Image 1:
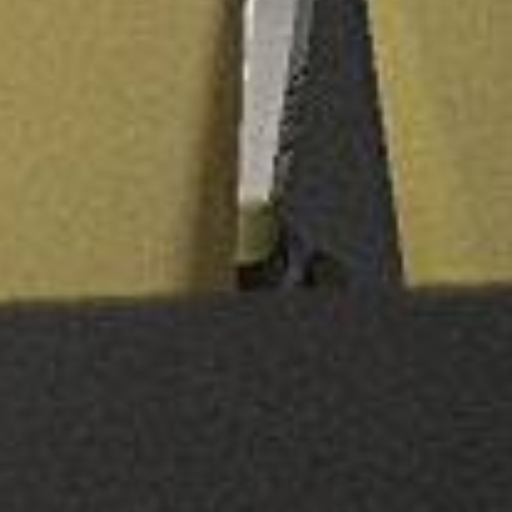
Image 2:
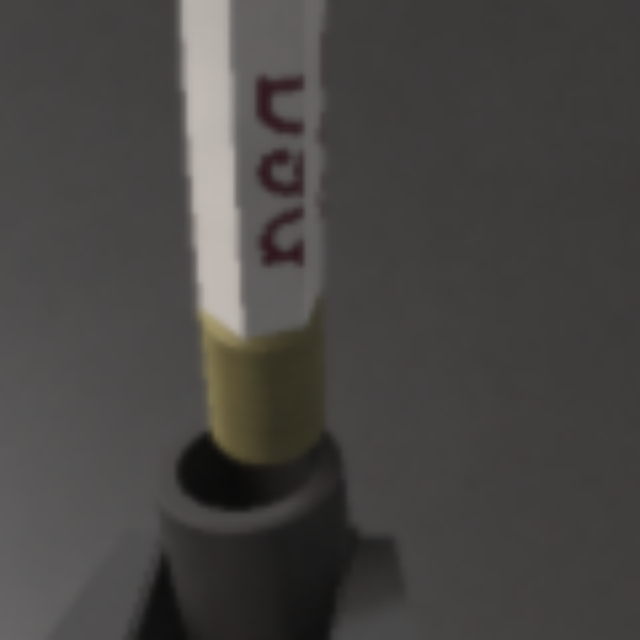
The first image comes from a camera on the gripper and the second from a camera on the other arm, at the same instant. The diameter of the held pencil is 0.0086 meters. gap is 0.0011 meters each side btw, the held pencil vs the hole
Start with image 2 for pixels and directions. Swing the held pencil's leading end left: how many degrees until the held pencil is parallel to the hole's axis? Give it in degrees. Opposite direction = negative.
-3
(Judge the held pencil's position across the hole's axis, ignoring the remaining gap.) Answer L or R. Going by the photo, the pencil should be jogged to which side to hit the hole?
L
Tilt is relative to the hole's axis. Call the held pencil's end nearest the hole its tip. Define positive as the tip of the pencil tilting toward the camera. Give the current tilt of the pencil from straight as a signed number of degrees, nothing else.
-11
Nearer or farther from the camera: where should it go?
nearer
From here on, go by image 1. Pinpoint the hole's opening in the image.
(244,262)
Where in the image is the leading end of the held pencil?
(242,234)
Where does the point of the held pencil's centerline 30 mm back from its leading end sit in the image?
(262,82)
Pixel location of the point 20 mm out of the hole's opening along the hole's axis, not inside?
(225,153)
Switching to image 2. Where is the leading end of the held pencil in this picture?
(268,429)
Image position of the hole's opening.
(246,463)
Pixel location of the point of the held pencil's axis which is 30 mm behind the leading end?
(255,99)
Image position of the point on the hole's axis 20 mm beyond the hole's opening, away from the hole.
(210,229)
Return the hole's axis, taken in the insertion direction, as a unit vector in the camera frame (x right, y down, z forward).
[-0.03, 0.81, 0.58]
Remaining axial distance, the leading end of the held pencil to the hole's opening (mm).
1.4 mm
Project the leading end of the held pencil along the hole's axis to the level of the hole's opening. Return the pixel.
(270,443)
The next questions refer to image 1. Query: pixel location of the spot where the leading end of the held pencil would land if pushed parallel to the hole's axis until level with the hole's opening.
(244,241)
